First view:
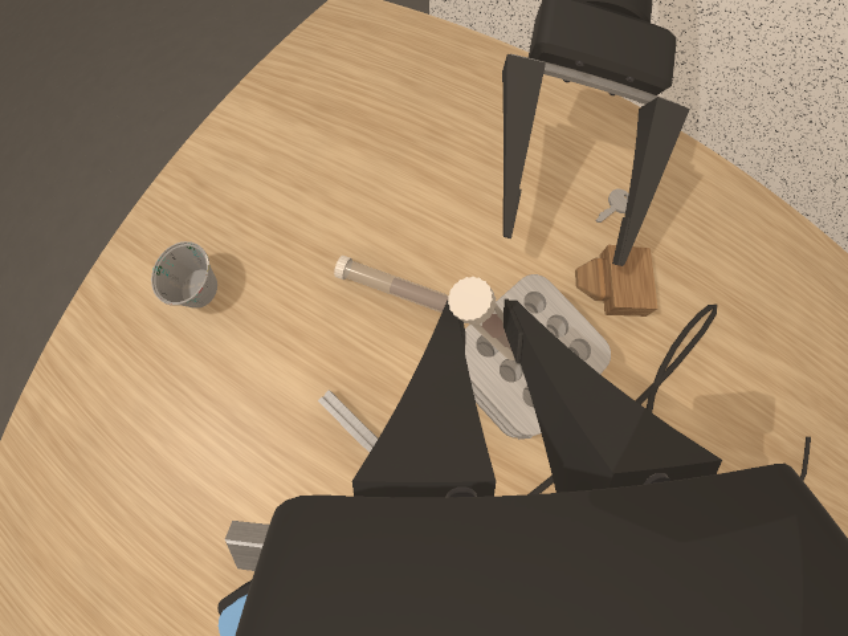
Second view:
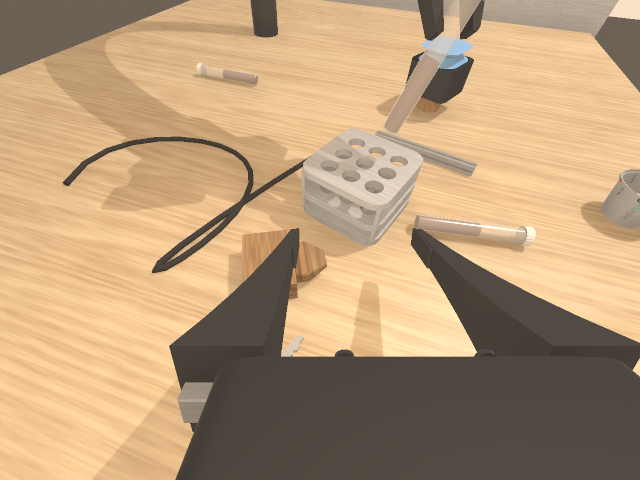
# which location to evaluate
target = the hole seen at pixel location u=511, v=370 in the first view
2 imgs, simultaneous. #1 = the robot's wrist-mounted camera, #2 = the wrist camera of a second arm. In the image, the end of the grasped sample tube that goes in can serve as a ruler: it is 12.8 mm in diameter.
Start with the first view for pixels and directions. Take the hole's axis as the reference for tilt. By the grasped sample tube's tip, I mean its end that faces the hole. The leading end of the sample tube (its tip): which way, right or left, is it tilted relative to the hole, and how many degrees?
Right, 21°
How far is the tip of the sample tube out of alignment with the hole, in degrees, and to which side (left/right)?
21 degrees, right
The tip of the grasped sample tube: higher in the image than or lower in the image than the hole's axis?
higher
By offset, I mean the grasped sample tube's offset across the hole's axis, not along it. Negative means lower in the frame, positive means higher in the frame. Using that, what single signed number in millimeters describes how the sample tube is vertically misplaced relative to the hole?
+7.6 mm
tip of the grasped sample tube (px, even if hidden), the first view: (513, 348)
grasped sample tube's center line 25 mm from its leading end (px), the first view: (505, 338)
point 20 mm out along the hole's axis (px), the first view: (518, 363)
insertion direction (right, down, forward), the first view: [0.00, 0.28, 0.96]
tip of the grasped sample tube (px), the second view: (389, 130)
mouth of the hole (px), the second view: (377, 151)
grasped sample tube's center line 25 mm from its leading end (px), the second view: (409, 97)
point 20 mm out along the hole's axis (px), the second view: (382, 128)
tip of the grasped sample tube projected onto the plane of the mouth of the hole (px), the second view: (383, 157)
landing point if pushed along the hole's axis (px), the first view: (506, 357)
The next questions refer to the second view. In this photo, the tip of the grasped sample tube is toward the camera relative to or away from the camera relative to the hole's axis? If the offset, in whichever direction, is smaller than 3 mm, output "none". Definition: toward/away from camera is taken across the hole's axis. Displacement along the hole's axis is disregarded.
toward
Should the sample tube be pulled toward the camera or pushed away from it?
pushed
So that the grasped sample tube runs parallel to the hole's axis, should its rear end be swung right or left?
left
